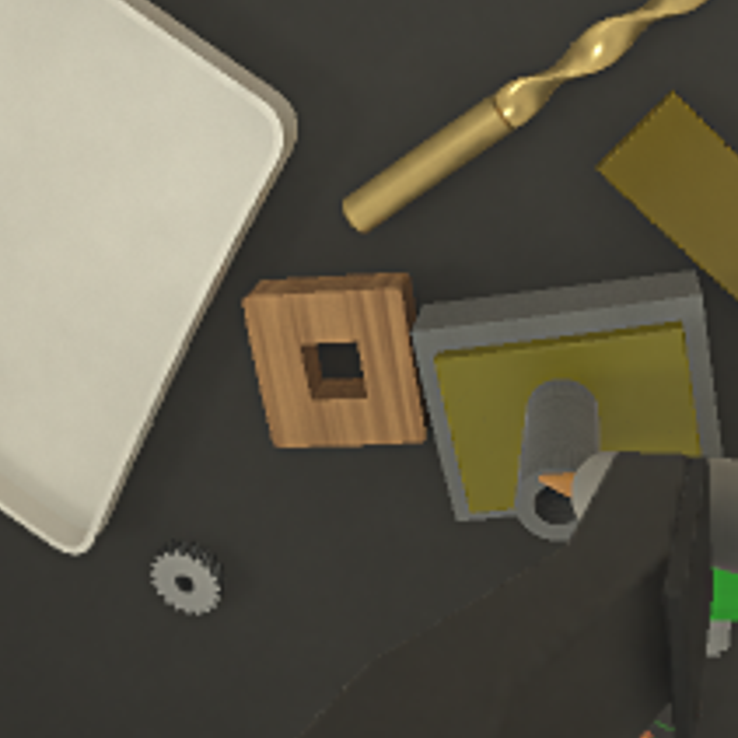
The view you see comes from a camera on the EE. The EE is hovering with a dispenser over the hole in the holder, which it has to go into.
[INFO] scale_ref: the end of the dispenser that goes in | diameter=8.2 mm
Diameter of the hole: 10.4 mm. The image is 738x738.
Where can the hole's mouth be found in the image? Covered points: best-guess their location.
[557, 505]

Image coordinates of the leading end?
[542, 478]

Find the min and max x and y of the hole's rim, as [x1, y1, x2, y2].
[533, 484, 582, 525]

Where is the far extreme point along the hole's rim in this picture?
[556, 525]

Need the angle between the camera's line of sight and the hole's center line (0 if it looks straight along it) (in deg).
32°

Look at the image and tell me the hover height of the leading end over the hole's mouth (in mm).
0.6 mm

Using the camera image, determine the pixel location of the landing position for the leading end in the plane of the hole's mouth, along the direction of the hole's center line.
[542, 477]

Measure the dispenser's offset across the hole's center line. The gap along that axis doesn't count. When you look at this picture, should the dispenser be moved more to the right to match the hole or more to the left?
right

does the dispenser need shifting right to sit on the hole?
yes

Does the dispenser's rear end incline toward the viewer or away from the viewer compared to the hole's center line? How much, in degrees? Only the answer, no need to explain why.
Toward, 28°

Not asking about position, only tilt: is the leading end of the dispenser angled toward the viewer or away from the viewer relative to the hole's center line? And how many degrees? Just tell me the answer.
Away, 28°

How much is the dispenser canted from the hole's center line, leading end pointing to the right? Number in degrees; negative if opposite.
-17

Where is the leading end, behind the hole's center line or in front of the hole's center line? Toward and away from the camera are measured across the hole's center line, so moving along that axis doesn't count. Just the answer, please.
In front

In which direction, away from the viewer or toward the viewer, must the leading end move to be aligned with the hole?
Away
